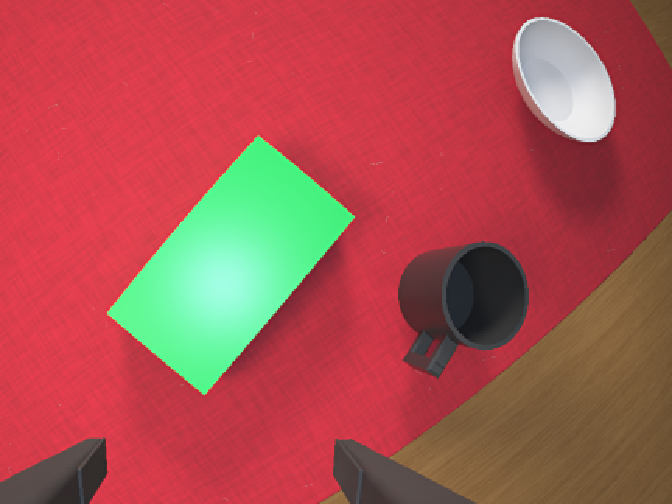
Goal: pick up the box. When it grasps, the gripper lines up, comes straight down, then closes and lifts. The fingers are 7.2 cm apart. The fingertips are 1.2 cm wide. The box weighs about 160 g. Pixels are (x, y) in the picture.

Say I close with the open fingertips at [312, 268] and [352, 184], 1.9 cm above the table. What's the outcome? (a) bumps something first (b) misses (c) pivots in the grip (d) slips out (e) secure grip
a
